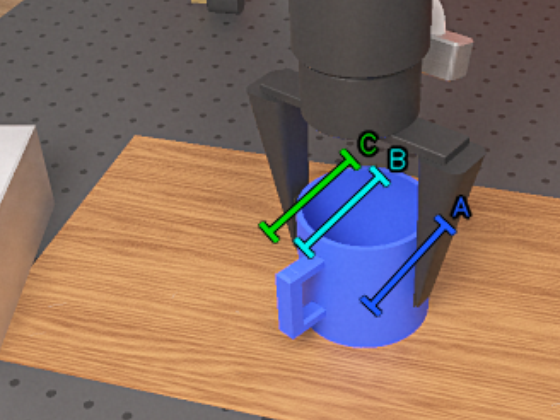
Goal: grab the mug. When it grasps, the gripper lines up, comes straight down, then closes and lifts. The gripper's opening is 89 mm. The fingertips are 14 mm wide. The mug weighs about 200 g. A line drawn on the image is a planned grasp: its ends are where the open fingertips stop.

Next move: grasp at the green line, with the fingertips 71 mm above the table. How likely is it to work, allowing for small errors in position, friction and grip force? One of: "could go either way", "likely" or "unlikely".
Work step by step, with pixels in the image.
Open fingertips: (269, 232) and (350, 159)
Way in: clear.
The fingers overlap it by 7 mm from their tips.
They meet a corner or a slope.
That's too steep for friction to hold.
Answer: unlikely
